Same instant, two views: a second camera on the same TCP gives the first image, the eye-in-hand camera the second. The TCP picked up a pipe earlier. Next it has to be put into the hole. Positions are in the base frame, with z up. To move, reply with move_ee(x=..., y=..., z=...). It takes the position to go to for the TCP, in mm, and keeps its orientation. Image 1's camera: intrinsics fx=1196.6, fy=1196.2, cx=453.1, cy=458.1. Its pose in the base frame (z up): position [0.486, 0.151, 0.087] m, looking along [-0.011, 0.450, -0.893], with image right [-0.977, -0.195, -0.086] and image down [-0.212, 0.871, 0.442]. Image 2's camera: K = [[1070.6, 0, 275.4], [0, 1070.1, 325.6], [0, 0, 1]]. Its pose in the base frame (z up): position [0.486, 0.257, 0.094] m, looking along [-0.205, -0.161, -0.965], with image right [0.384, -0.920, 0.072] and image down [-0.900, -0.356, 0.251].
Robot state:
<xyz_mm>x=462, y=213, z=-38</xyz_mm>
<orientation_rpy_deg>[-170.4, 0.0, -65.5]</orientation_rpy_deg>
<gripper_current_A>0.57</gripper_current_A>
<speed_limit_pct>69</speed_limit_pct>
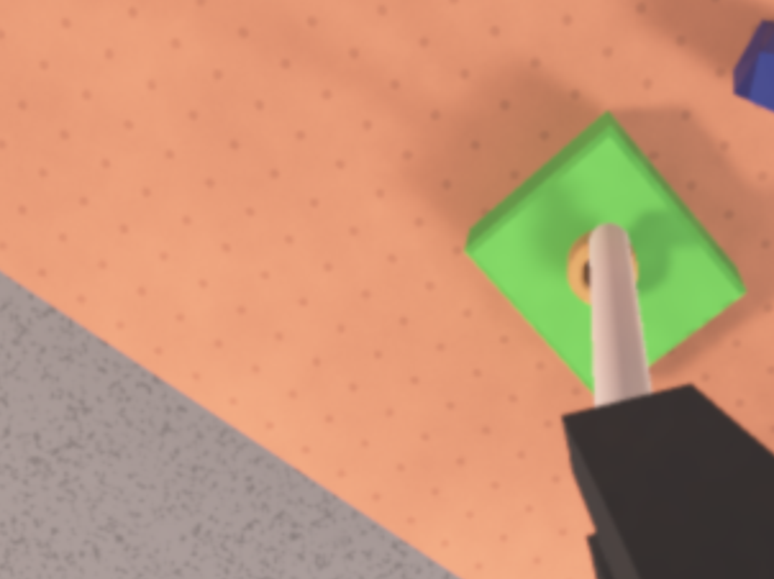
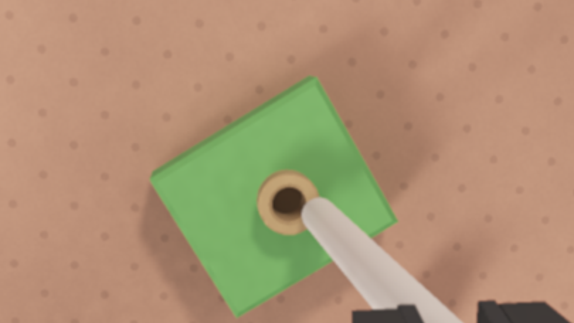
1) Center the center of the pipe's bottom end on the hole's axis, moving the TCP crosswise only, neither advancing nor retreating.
move_ee(x=461, y=220, z=-38)
